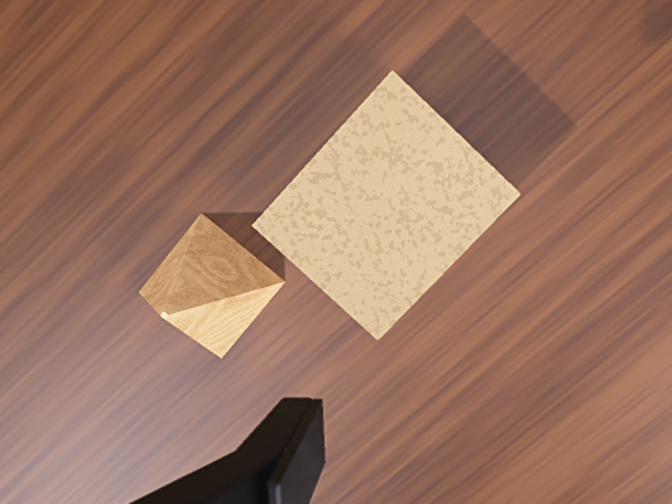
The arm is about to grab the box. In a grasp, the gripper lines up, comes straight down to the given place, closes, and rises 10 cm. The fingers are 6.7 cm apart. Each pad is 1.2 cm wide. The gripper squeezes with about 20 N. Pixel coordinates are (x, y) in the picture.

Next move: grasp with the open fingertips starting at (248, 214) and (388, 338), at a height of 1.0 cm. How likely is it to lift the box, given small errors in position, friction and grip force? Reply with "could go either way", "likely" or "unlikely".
could go either way
